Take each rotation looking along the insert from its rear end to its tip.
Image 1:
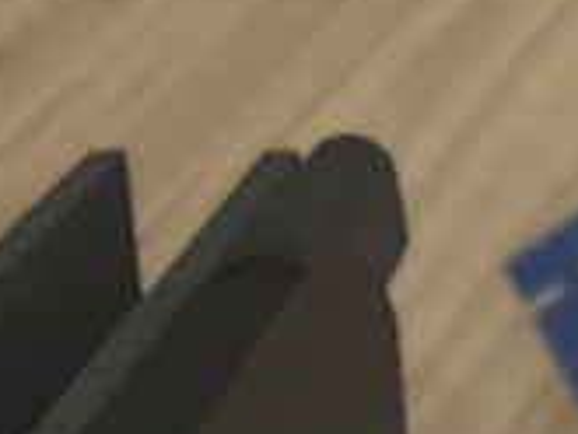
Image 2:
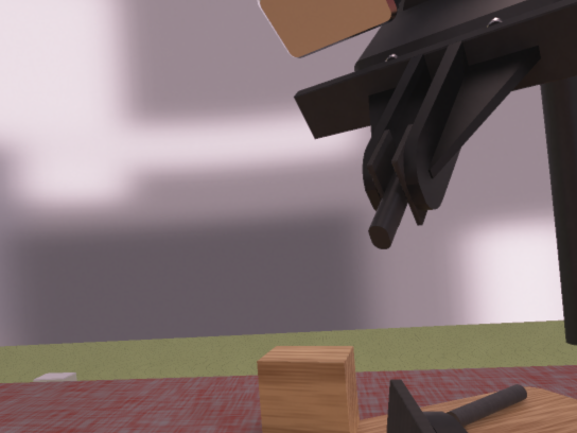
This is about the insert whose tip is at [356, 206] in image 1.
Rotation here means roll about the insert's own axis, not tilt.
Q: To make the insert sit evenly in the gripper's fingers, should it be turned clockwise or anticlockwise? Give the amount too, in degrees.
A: Clockwise, 6°
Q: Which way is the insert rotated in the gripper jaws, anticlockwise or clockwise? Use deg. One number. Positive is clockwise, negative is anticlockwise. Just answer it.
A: -6
